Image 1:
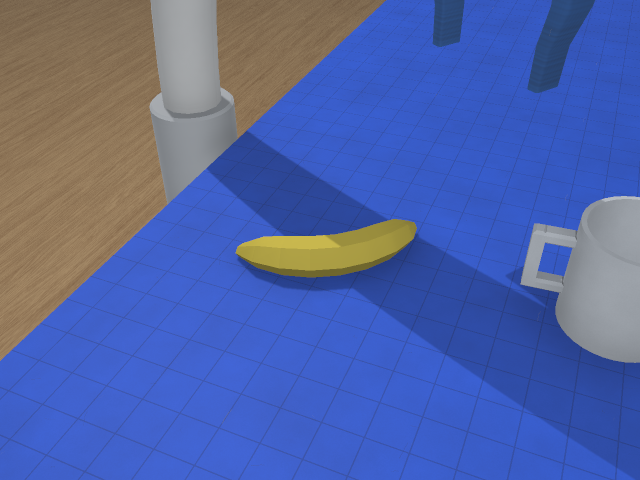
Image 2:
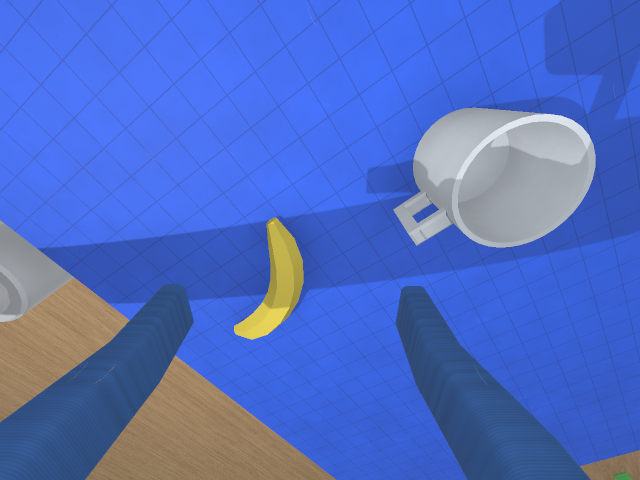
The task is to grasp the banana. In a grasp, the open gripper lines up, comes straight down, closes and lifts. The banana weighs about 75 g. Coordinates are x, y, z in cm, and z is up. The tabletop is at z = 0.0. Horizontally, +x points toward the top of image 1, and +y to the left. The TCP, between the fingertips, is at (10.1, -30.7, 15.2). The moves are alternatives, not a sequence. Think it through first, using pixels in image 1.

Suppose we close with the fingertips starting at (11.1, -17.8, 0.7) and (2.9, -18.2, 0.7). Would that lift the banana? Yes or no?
Open fingertips: (305, 227) and (308, 295)
Their height above the table: 0.7 cm
Way in: clear.
The fingers overlap it by 2.0 cm from their tips.
Width at the pads: 3.3 cm
Once gripped, the pads press on it about 5° from head-on.
Weight: about 75 g
Center of mass: (334, 249), 2.2 cm horizontally from the middle of where it's gripped
The pads can hold that.
Answer: Yes

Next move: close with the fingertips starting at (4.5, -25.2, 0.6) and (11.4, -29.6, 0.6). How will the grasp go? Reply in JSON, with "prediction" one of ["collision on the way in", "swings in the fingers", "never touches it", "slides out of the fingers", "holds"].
Open fingertips: (402, 281) and (448, 225)
Their height above the table: 0.6 cm
Way in: clear.
Between the pads: nothing. They close 0.4 cm to the side of it.
Answer: {"prediction": "never touches it"}

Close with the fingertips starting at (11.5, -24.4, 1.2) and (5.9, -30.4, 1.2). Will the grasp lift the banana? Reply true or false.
Open fingertips: (385, 219) and (470, 262)
Their height above the table: 1.2 cm
Way in: clear.
The fingers overlap it by 1.1 cm from their tips.
They meet a corner or a slope.
That's too steep for friction to hold.
Answer: false

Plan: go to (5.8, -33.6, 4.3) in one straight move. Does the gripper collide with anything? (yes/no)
Path of the gripper's tip: (491, 63) to (520, 230)
Height above the table: 15.2 cm to 4.3 cm
After 9.5 cm, a finger hits the mug at (550, 229).
Answer: yes

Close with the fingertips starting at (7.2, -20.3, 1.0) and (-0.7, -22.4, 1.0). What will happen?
Open fingertips: (336, 254) and (369, 327)
Their height above the table: 1.0 cm
Way in: a finger hits the banana at (334, 235).
Answer: A finger hits the banana on the way in.
